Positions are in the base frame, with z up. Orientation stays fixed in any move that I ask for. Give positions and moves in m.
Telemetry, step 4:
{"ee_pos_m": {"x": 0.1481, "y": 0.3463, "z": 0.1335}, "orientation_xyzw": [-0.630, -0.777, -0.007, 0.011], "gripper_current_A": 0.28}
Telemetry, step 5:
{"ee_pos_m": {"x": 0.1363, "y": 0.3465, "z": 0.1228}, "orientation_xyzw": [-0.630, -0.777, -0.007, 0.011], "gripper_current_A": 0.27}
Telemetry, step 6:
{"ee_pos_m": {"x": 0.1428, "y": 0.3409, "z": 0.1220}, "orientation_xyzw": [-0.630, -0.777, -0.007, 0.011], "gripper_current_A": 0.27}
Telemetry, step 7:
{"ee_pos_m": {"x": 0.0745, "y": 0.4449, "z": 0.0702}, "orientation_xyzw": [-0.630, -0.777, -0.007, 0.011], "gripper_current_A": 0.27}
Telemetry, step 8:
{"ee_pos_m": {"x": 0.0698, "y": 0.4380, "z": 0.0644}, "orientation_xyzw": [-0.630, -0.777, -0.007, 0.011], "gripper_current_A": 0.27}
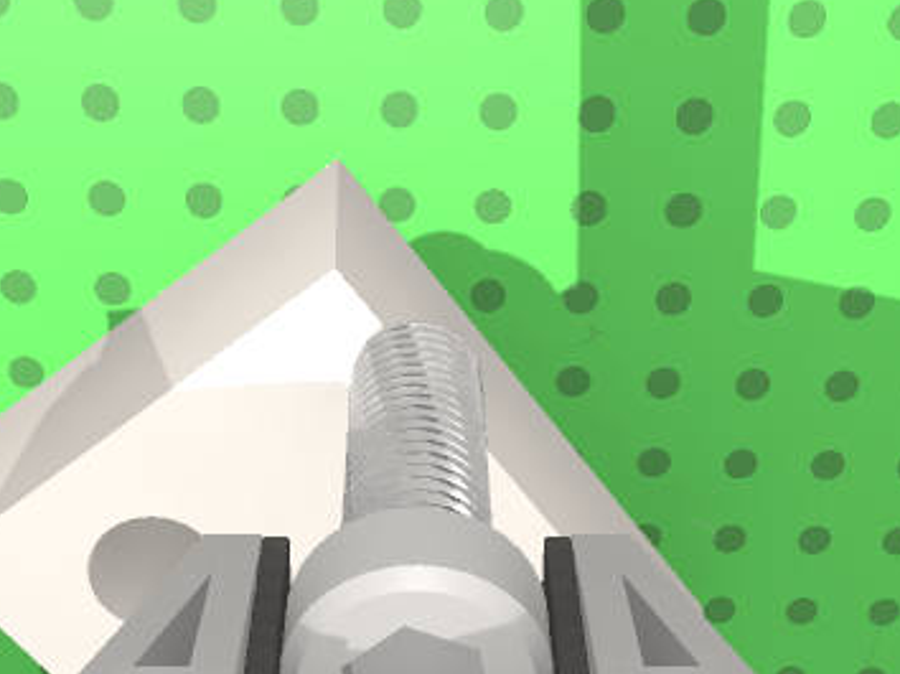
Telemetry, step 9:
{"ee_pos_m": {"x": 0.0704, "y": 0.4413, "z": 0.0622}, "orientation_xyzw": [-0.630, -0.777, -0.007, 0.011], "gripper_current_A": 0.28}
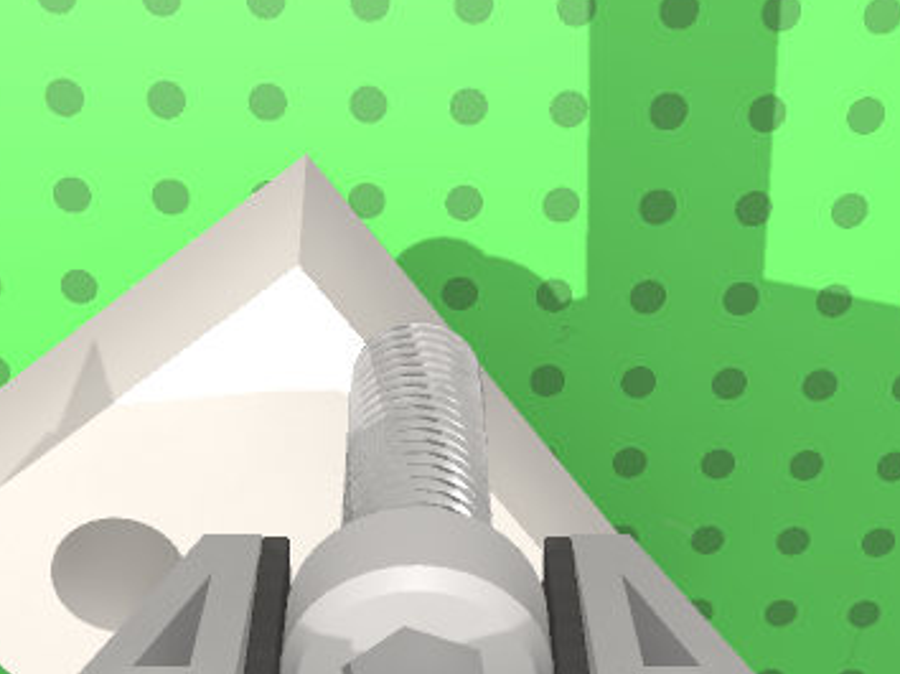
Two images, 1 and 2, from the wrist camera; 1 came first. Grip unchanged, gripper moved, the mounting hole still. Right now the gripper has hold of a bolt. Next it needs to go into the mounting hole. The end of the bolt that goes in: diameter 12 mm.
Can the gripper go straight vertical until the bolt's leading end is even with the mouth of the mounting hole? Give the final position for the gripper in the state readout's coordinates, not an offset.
{"x": 0.0704, "y": 0.4413, "z": 0.0619}
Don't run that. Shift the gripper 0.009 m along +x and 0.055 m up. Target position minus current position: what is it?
{"x": 0.0090, "y": 0.0000, "z": 0.0550}
